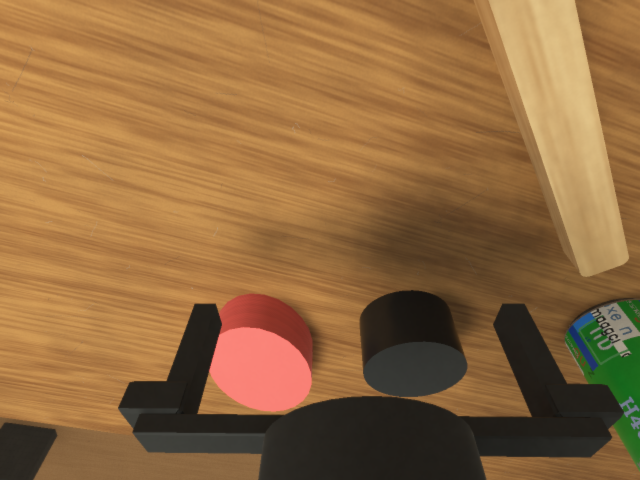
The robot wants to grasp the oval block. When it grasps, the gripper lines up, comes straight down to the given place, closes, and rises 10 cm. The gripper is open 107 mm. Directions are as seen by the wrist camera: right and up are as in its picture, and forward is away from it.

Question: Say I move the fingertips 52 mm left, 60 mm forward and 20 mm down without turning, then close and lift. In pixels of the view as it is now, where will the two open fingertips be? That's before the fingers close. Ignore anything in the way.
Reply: [156, 327] and [349, 327]

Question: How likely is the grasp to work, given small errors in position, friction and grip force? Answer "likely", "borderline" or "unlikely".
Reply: borderline

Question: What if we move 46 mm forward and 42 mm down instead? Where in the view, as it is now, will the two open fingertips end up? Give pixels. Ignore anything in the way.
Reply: [244, 376] and [452, 377]

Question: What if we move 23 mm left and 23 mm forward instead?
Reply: [183, 302] and [420, 302]

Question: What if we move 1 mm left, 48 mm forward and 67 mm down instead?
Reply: [243, 422] and [449, 424]
